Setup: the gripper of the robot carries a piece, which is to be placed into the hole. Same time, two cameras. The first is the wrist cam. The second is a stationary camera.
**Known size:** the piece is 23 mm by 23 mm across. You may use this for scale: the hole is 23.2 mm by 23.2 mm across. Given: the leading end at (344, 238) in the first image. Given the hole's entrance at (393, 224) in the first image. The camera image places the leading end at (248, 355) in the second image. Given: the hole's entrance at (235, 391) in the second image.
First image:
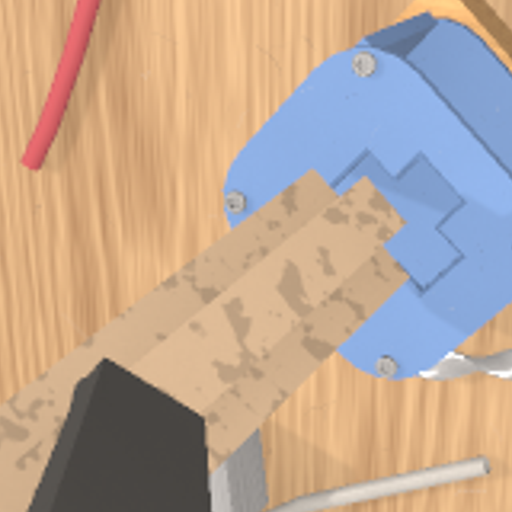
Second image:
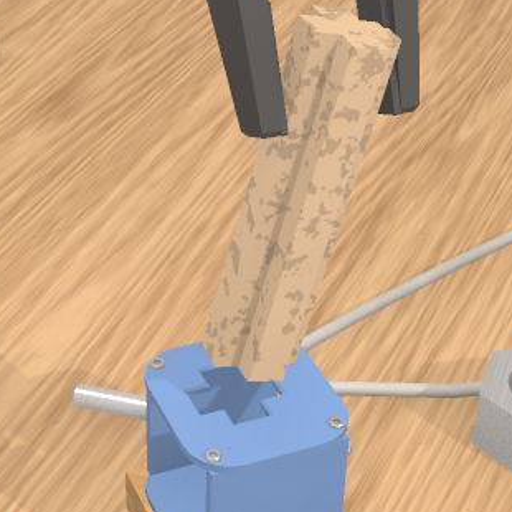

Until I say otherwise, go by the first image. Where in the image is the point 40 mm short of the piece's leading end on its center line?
(205, 360)

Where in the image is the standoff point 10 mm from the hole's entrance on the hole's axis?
(374, 240)

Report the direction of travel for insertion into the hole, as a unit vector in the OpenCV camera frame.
[0.33, -0.42, 0.85]

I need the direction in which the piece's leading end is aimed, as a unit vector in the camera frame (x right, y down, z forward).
[0.48, -0.54, 0.69]

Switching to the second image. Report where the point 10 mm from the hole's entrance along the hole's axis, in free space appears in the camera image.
(236, 361)

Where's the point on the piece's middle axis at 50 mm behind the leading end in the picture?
(300, 187)

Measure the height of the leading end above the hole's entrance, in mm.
14 mm

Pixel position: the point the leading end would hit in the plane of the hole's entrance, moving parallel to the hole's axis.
(246, 397)

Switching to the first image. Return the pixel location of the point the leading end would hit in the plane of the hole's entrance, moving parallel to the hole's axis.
(373, 216)

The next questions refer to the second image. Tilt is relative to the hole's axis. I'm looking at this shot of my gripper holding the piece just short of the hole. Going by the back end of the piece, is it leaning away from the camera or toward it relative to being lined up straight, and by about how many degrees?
Away from the camera, 6°

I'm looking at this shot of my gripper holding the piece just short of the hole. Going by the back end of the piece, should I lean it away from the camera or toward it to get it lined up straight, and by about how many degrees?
Toward the camera, 6°

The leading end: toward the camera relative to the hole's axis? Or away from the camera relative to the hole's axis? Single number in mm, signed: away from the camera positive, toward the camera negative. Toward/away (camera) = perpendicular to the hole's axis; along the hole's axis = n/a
-2

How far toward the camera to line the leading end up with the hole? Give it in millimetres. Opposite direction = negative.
-2

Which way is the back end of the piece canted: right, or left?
It's canted right.

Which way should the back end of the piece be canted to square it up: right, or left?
It should be canted left.

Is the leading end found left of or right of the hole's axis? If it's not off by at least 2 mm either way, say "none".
right

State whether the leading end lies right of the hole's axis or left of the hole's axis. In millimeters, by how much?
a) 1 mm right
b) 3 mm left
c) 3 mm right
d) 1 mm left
c
